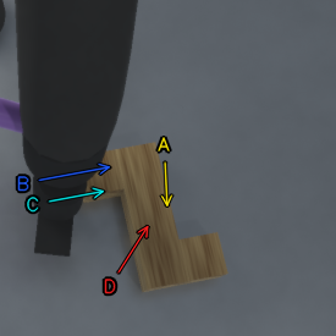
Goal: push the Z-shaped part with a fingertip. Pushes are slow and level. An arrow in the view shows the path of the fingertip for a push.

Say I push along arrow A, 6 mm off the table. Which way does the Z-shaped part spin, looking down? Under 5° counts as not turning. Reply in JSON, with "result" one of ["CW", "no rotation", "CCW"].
{"result": "no rotation"}
